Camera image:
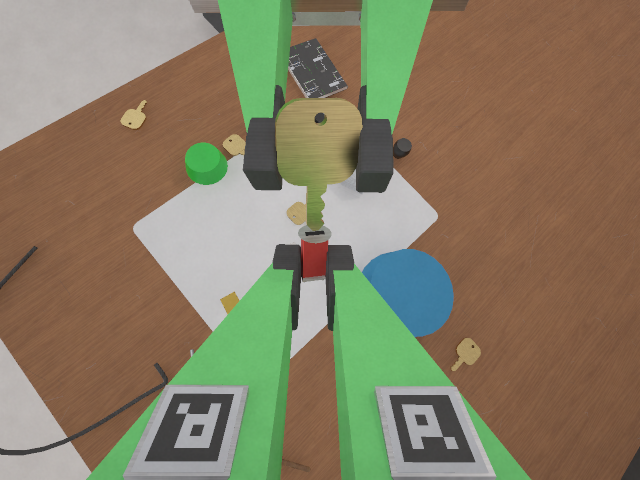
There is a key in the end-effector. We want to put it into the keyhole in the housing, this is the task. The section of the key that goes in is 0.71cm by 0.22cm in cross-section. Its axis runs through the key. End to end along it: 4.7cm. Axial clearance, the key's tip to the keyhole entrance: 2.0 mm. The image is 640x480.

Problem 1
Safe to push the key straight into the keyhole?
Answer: Yes. It's lined up and straight, so push it straight in.
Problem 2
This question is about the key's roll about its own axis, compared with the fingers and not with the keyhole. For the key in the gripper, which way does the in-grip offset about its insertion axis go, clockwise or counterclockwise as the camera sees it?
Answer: counterclockwise
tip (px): (315, 229)
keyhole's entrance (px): (314, 233)
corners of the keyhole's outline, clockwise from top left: (304, 232), (323, 230), (325, 234), (305, 236)
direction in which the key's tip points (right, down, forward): [-0.04, 0.82, 0.57]
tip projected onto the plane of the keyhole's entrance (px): (314, 233)
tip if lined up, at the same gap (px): (315, 229)
